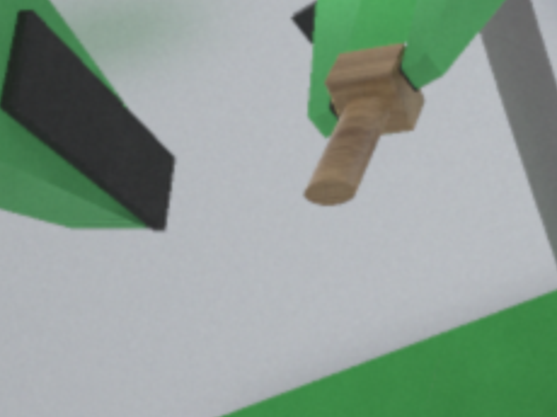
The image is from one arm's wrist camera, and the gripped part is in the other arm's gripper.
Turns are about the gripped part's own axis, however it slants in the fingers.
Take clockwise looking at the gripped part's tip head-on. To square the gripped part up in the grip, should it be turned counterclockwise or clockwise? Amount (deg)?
18° counterclockwise

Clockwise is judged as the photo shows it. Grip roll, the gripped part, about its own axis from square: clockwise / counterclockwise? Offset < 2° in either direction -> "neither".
Clockwise

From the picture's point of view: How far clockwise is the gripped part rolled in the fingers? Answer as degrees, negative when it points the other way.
18
